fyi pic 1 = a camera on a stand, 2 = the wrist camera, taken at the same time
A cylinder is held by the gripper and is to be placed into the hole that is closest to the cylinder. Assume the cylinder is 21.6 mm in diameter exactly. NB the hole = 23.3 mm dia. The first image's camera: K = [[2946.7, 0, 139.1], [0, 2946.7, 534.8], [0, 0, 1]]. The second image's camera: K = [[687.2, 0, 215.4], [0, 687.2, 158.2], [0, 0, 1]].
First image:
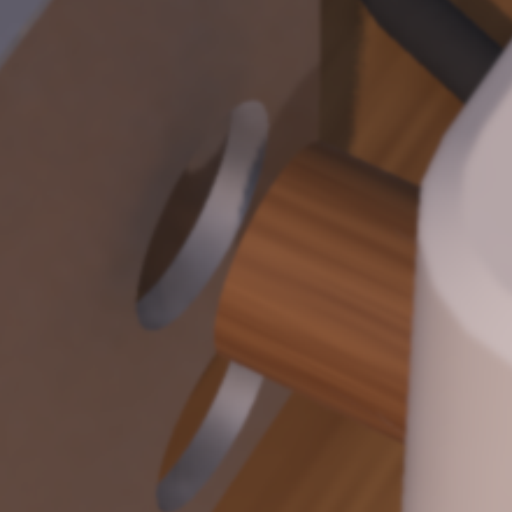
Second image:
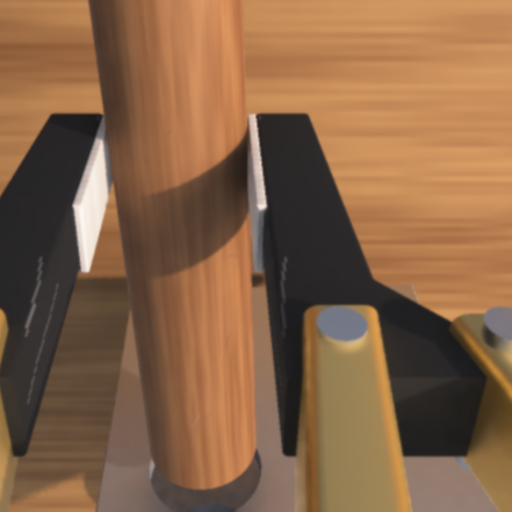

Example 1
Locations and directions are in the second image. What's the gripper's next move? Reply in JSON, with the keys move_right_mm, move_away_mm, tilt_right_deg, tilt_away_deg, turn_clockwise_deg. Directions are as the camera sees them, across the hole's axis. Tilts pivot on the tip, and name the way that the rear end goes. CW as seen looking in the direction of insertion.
{"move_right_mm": 0.3, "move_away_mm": -0.2, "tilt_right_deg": 1, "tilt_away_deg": 0, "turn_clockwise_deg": 0}
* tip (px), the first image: (272, 250)
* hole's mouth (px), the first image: (203, 217)
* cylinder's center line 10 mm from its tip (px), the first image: (369, 295)
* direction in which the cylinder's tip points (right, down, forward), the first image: [-0.86, -0.44, 0.26]
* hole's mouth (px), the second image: (205, 466)
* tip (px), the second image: (203, 441)
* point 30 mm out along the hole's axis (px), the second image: (200, 359)
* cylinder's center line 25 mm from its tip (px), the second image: (195, 349)
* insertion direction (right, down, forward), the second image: [0.02, 0.88, 0.47]
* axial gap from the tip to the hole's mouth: 7.3 mm
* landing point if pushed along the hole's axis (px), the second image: (204, 465)
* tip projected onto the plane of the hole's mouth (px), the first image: (204, 216)
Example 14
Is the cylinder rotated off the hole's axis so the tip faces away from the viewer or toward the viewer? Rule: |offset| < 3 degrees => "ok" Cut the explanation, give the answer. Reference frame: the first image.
ok
